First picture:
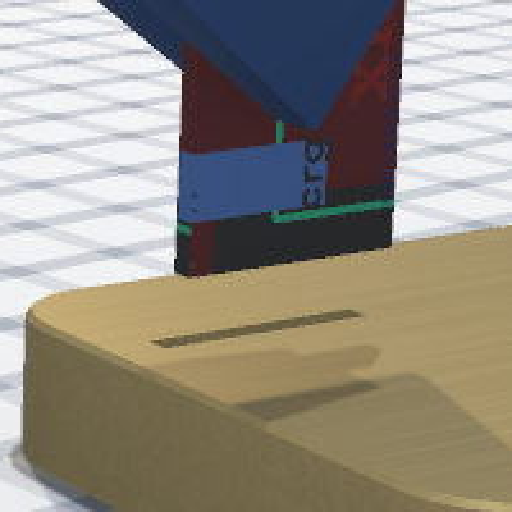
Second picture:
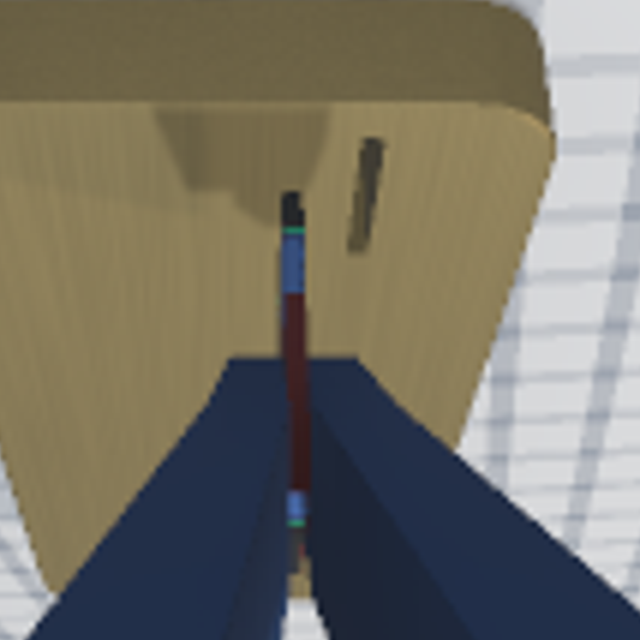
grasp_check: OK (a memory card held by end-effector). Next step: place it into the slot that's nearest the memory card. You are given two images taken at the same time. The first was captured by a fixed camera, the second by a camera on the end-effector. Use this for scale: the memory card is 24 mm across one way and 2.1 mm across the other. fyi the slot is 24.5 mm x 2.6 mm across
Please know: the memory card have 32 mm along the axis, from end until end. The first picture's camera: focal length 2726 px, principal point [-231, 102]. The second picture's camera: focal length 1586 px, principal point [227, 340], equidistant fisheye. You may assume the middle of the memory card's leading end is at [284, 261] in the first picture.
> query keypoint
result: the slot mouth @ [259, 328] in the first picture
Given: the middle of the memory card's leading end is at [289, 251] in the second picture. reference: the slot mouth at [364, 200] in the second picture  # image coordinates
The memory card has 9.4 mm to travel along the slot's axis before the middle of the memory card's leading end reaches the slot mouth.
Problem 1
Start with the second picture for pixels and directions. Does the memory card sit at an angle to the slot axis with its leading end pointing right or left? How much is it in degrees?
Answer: 0 deg

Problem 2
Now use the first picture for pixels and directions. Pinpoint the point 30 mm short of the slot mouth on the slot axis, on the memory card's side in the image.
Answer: [274, 22]

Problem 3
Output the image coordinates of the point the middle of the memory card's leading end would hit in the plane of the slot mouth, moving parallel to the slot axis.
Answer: [280, 358]

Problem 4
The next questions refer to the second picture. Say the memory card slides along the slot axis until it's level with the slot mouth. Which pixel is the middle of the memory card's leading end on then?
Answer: [287, 177]

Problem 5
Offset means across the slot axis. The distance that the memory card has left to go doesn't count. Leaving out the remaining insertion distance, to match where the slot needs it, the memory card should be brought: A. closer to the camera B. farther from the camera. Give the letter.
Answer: B

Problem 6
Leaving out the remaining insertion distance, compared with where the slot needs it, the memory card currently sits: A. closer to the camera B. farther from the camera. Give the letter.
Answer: A

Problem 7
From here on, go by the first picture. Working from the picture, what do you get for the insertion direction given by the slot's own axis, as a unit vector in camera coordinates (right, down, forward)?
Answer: [-0.01, 0.98, 0.20]

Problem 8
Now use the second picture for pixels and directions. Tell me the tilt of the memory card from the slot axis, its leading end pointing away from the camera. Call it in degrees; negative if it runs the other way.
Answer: 0

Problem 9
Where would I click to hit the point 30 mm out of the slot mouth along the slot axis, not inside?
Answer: [377, 448]

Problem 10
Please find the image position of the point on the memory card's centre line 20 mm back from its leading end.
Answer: [293, 424]

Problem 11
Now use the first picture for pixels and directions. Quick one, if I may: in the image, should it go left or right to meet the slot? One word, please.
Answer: left

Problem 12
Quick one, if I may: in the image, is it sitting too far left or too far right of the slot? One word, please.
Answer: right
